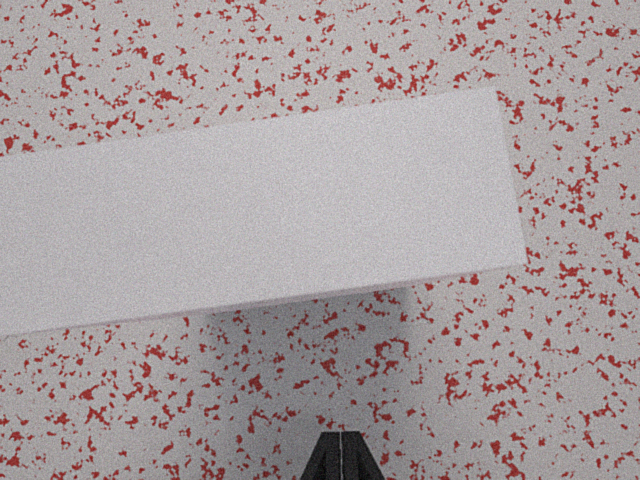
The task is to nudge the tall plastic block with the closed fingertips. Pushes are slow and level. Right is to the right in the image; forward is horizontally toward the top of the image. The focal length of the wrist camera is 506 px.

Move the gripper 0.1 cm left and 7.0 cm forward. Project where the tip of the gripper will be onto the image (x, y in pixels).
(338, 214)

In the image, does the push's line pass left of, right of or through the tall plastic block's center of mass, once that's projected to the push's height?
Right of it

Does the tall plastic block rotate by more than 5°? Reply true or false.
true

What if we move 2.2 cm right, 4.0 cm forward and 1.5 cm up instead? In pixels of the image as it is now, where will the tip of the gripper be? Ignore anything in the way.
(420, 311)

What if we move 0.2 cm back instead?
(341, 453)

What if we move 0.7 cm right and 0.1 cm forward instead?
(365, 443)
